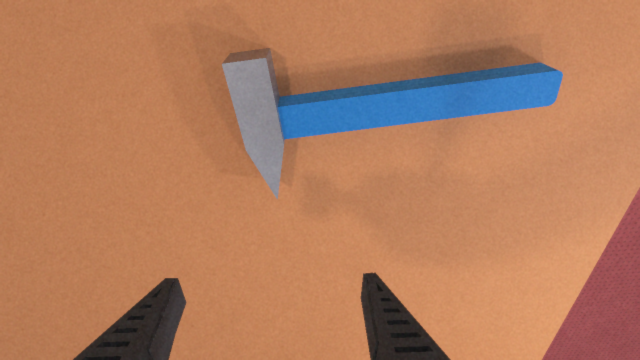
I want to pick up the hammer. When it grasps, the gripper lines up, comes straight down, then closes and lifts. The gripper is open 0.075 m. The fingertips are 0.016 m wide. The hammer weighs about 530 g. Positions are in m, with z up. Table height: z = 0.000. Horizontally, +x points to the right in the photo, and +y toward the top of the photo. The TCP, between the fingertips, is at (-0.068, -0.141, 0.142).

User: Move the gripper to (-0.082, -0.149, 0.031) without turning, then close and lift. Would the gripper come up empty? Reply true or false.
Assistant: true

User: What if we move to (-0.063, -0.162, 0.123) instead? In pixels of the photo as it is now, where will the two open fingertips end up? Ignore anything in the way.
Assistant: (213, 285) and (363, 281)

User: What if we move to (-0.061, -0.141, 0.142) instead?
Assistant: (201, 289) and (379, 285)

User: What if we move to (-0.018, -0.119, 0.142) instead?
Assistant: (302, 248) and (494, 244)

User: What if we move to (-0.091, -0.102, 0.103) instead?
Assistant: (138, 163) and (305, 160)

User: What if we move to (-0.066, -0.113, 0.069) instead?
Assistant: (216, 147) and (351, 145)

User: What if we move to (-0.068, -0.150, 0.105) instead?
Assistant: (208, 241) and (350, 237)
